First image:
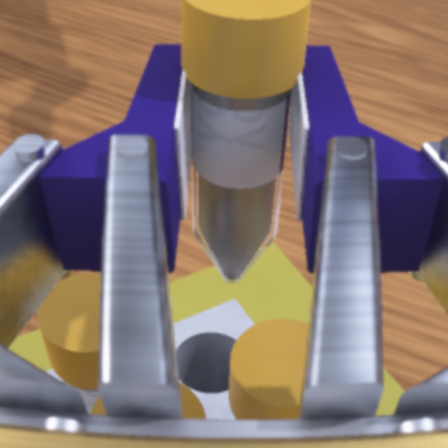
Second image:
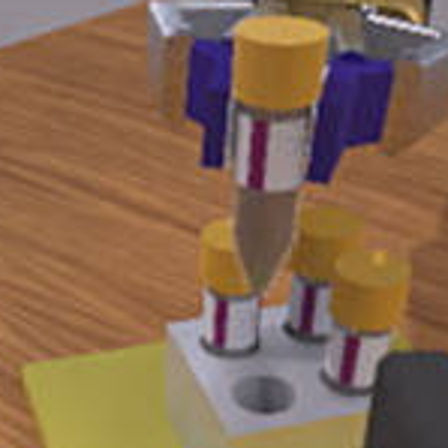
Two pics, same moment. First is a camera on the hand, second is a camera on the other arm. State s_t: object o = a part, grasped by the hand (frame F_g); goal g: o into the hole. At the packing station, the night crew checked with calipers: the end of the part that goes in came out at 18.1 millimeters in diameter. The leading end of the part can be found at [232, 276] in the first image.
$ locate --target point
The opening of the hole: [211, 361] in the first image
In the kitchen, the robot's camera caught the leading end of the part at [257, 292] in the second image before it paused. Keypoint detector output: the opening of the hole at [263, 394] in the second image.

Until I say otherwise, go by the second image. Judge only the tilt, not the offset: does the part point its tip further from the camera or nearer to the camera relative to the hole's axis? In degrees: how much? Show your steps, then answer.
Tip at [257, 292]
50 mm back along its center line: [274, 115]
If it were straight, that would be at [274, 115]
The difference has a component of 0.0 px further from the camera
At about 1.49 px/mm, that's 0.0 / 1.49 = 0.0 mm
Its upper end leans asin(0.0 / 50) = 0° that way
Answer: 0°
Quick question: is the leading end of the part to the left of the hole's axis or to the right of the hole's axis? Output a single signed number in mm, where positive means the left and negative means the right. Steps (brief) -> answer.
Tip at [257, 292], hole at [263, 394]
Gap along the axis ≈ 35.0 mm
Pushed straight in, it lands at [248, 392]
Its miss has a component of 15.2 px to the left
Scale that way ≈ 3.27 px/mm
Offset = 15.2 / 3.27 = 4.6 mm
Answer: 4.6
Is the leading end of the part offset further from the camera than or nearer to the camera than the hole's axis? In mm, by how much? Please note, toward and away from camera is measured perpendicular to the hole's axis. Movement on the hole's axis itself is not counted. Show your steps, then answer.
The second image: tip at [257, 292], hole at [263, 394]
The first image: tip at [232, 276], hole at [211, 361]
Let g be the gap along the axis, d the offset away from the second image's camera, and s the offset to the right in the second image
s ≈ -4.7 mm
In the second image it looks 28.3 mm out along the axis: 0.81 g + 0.59 d + 0.01 s = 28.3
In the first image it looks 19.8 mm out along the axis: 0.56 g - 0.82 d - 0.06 s = 19.8
Solving: g = 34.9 mm, d = 0.1 mm
Answer: 0.1 mm further
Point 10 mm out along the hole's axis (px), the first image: [211, 340]
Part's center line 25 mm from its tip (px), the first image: [236, 194]
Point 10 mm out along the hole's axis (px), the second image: [266, 367]
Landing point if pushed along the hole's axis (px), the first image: [228, 361]
